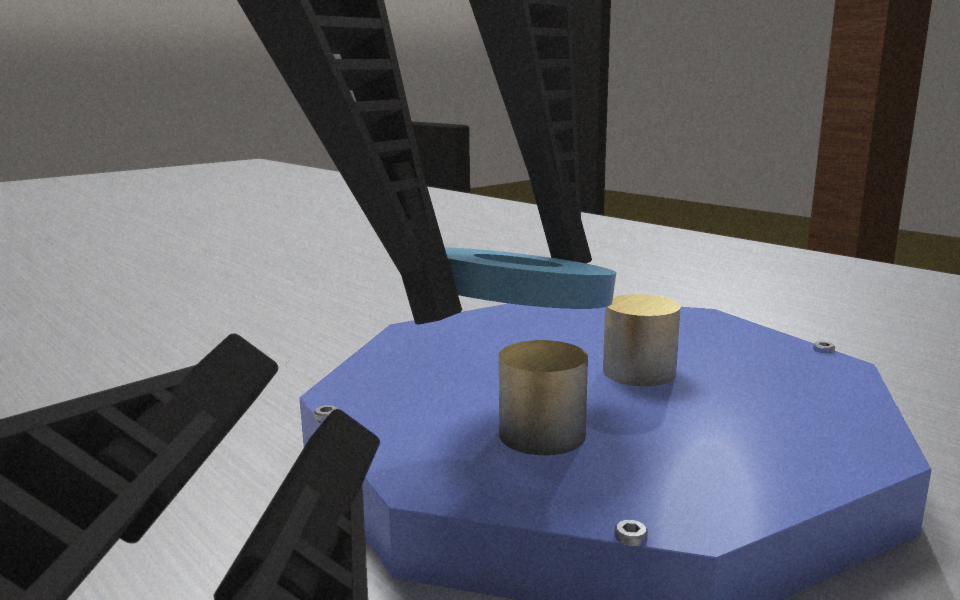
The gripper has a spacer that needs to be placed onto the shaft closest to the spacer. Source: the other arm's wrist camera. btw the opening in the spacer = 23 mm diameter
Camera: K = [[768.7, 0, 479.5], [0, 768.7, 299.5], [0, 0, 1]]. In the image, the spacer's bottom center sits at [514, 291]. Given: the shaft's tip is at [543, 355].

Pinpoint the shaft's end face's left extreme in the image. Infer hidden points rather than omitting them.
[498, 354]

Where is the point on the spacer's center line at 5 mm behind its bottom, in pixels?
[516, 271]

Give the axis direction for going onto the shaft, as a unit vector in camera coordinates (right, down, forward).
[0.01, 0.96, 0.29]

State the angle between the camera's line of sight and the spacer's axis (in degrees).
83°

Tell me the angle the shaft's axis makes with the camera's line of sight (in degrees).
69°

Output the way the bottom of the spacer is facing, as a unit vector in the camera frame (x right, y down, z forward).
[-0.11, 0.98, 0.13]

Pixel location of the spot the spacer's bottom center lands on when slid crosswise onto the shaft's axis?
[543, 301]

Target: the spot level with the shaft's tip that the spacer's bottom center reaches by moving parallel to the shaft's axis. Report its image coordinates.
[514, 342]

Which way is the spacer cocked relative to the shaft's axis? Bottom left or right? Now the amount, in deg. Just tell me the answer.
Left, 7°

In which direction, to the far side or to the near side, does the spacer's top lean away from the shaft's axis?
Far side

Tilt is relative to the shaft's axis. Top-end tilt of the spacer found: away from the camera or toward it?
The top end is tilted 9° away from the camera.

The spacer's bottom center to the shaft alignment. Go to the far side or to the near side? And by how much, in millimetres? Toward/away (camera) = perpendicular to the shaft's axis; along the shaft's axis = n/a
Near side, 9 mm
